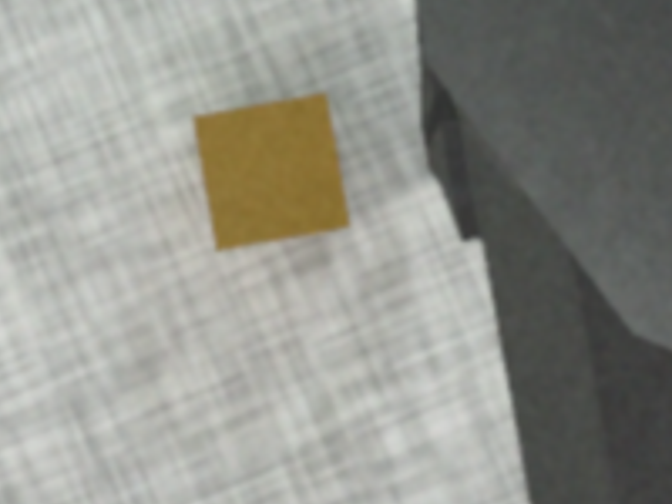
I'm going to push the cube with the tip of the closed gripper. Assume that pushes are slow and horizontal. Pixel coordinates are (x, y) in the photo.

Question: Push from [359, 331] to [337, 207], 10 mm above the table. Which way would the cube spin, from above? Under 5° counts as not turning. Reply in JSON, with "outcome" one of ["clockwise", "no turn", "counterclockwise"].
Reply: {"outcome": "counterclockwise"}
